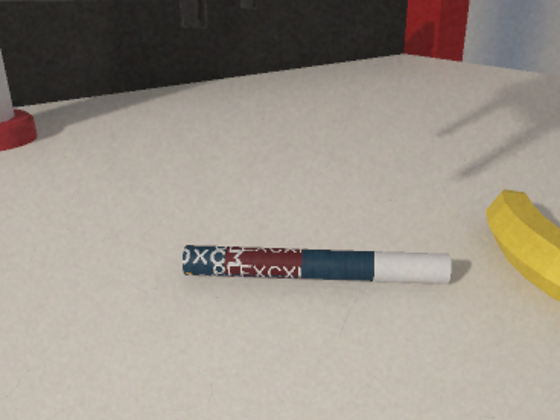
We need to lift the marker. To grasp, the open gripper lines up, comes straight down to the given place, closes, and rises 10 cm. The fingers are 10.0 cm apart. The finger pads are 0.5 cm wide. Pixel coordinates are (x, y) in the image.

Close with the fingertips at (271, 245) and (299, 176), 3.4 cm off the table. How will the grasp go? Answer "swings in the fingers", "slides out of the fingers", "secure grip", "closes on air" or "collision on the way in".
closes on air
